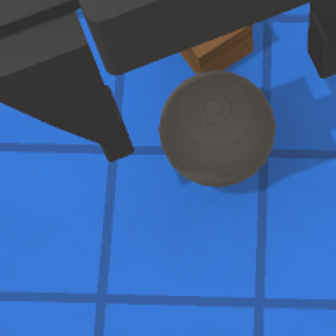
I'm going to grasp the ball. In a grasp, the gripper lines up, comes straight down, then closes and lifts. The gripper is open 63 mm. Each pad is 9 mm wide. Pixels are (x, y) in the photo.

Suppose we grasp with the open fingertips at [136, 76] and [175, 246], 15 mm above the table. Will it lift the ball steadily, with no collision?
No
